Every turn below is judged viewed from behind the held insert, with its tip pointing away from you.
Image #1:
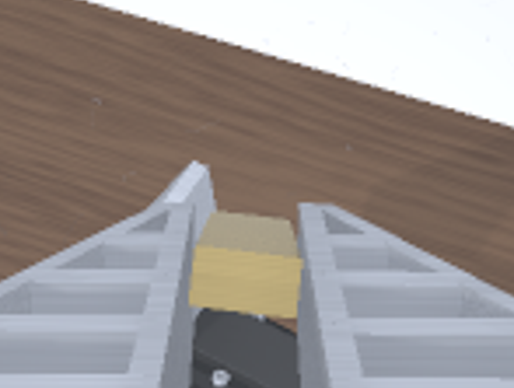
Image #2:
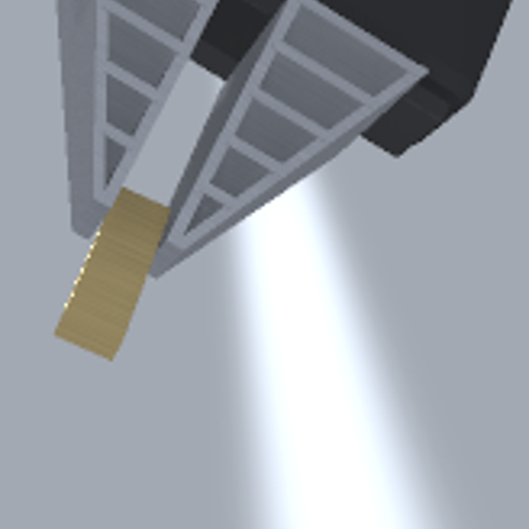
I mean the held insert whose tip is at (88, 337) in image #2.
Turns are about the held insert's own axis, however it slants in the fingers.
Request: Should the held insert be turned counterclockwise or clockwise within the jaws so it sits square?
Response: counterclockwise
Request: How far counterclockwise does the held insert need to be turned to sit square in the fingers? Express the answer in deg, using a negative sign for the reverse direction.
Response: 6
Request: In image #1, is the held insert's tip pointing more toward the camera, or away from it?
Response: away
